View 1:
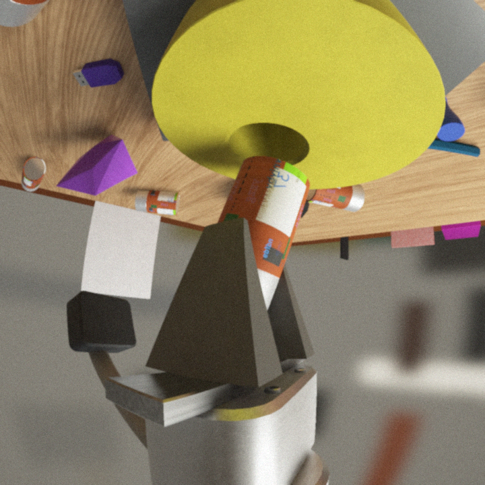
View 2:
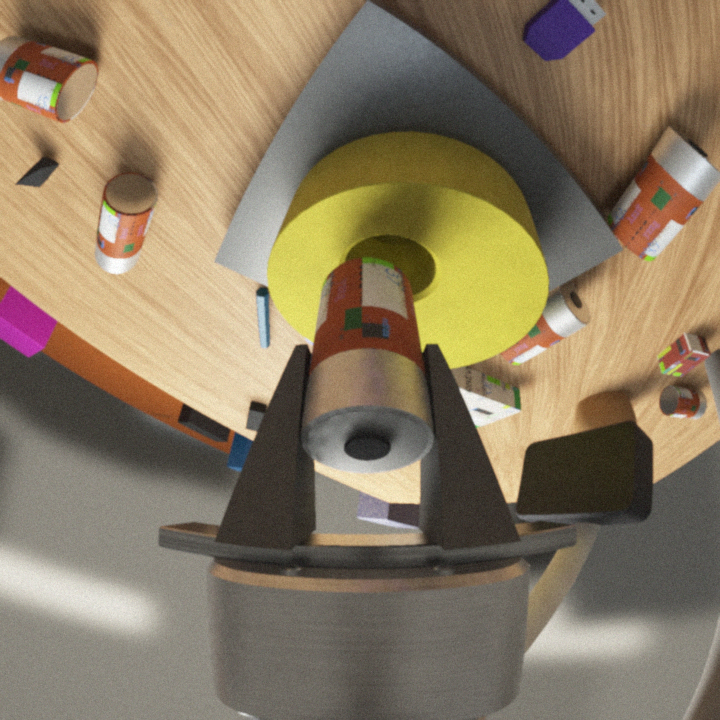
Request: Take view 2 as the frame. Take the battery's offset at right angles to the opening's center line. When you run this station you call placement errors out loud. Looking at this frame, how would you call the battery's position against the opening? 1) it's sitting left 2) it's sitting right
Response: 1
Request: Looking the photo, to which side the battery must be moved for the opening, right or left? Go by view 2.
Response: Right
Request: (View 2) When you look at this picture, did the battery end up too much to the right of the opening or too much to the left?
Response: left
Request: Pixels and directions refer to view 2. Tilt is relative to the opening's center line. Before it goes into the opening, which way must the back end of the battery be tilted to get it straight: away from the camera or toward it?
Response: The back end must be tilted 15° away from the camera.
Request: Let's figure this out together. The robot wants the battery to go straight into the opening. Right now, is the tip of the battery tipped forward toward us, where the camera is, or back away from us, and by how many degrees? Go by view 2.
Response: Back away from us, 15 degrees.
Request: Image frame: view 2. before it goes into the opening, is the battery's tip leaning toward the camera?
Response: no
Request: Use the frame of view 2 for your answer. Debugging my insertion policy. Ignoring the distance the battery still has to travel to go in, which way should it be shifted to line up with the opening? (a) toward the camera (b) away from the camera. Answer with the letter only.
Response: a
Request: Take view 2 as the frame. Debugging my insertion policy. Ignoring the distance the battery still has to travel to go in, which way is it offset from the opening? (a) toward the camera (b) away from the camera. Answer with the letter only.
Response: b
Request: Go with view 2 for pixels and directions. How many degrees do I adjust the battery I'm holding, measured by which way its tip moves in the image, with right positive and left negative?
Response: 6°
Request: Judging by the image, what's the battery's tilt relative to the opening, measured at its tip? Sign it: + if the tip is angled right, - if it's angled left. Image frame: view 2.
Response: -6°
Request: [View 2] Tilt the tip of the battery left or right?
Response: Right
